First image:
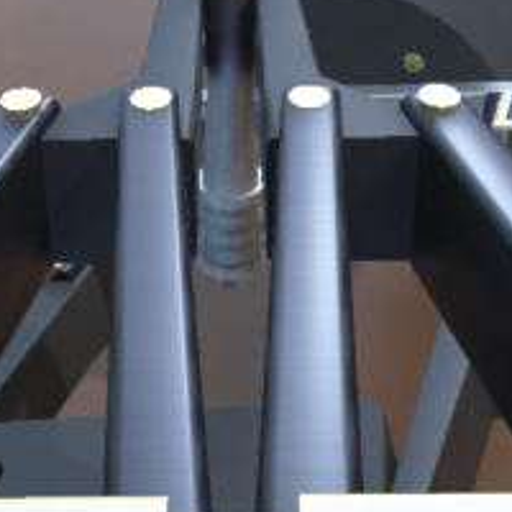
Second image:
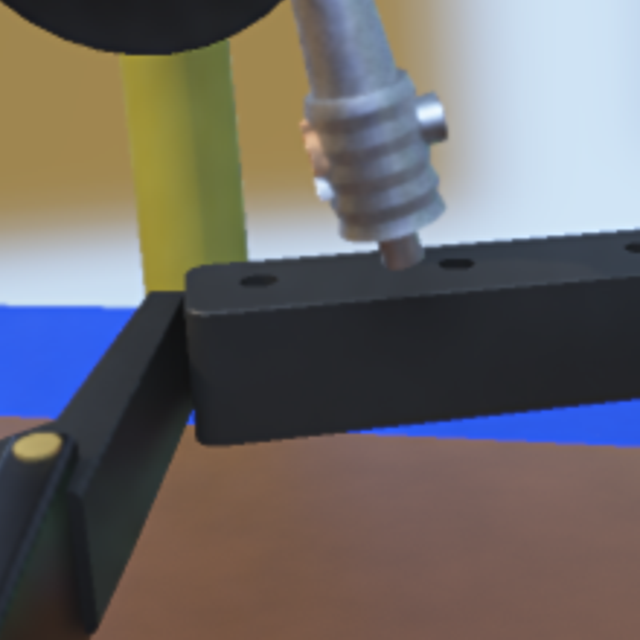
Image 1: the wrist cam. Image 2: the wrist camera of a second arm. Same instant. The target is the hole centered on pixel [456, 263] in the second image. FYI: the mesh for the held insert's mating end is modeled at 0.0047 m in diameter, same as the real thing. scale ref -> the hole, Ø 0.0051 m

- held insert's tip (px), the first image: [231, 279]
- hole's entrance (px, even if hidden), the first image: [148, 466]
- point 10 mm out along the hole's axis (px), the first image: [130, 418]
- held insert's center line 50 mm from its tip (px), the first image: [229, 20]
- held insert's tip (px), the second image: [404, 261]
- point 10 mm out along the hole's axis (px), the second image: [455, 193]
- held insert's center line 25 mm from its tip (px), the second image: [344, 47]
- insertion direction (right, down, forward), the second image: [0.02, 0.96, 0.26]
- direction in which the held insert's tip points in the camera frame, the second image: [0.23, 0.91, 0.33]
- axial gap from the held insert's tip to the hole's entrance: 10.3 mm
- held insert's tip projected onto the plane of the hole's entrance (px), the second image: [406, 346]
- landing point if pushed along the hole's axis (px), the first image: [245, 325]
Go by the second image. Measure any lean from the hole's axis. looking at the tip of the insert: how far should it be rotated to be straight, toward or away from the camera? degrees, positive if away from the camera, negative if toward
-4°
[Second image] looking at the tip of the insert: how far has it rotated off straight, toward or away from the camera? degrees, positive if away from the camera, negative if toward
+4°
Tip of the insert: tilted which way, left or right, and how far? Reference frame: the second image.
13° to the right
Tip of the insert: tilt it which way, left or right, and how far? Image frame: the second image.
13° to the left
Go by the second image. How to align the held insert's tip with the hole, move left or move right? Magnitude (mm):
right, 6.5 mm
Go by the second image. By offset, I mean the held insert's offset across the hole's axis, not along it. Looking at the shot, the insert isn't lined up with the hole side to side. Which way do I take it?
Right
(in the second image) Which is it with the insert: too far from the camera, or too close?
Too close to the camera, 29.7 mm.
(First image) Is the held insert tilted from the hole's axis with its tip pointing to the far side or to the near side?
far side
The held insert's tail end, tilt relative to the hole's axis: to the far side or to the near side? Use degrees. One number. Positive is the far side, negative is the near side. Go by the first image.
-4
